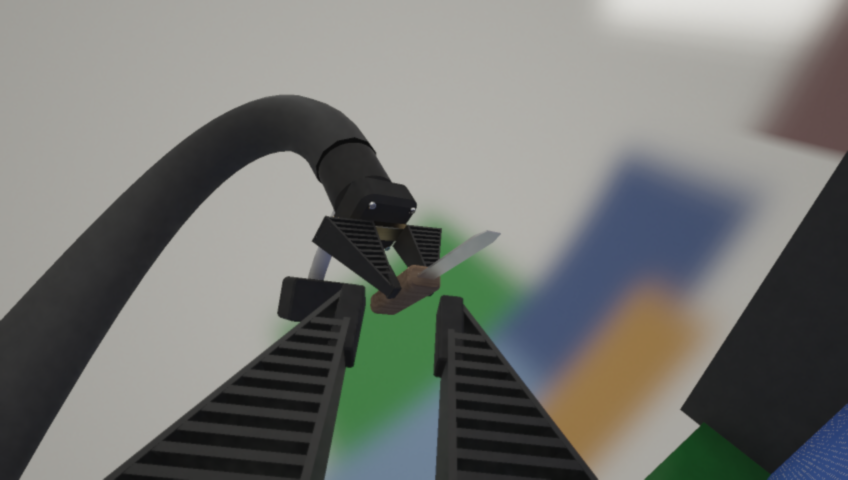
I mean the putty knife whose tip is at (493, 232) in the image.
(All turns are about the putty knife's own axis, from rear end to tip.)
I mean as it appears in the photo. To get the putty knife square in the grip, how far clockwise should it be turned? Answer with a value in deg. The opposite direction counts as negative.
-12.0
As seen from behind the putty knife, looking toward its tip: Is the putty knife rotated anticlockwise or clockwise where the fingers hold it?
Anticlockwise
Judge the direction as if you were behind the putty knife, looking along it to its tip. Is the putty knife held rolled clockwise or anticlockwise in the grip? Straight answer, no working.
Anticlockwise
